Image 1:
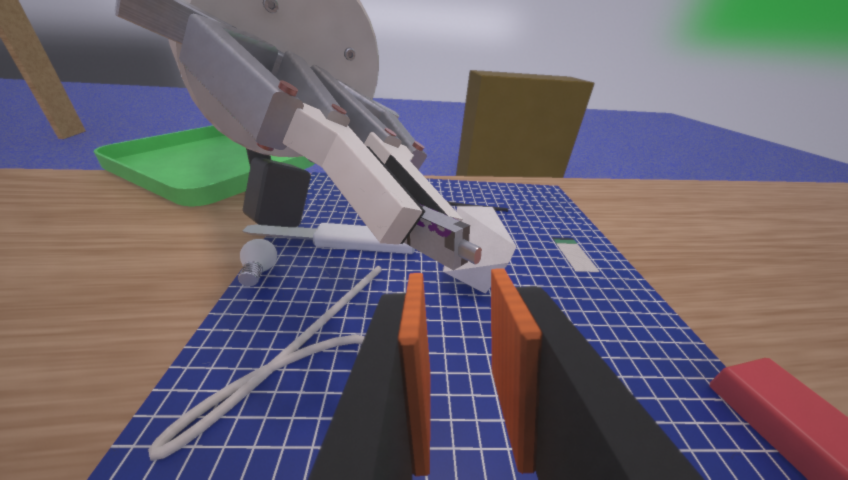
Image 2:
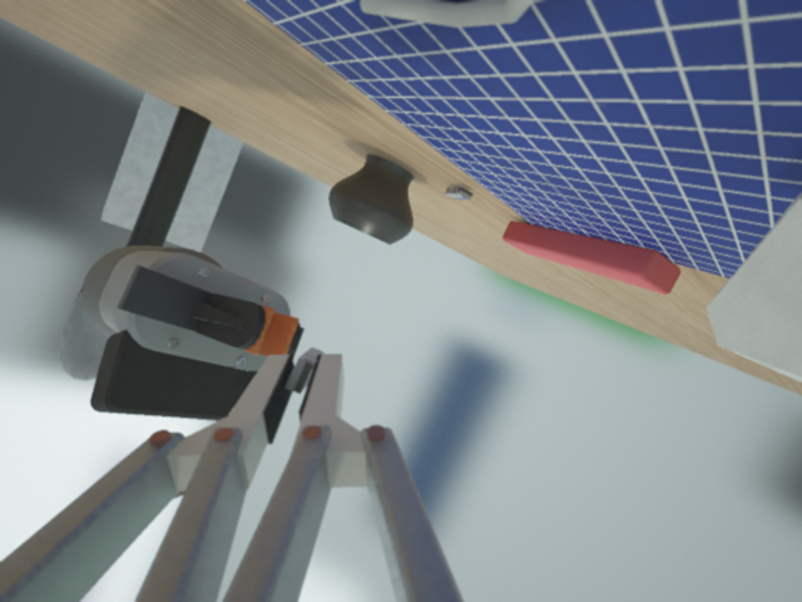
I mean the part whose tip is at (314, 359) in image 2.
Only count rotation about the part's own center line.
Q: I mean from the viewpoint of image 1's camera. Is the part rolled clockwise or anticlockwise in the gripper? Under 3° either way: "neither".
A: anticlockwise

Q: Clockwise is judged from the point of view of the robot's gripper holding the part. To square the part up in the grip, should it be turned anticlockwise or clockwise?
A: anticlockwise

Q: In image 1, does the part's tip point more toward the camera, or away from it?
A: toward

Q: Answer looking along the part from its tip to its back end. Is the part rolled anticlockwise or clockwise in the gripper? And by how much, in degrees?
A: anticlockwise, 25°

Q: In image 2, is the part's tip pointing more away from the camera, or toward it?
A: away

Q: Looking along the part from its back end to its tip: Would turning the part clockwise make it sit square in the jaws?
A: no
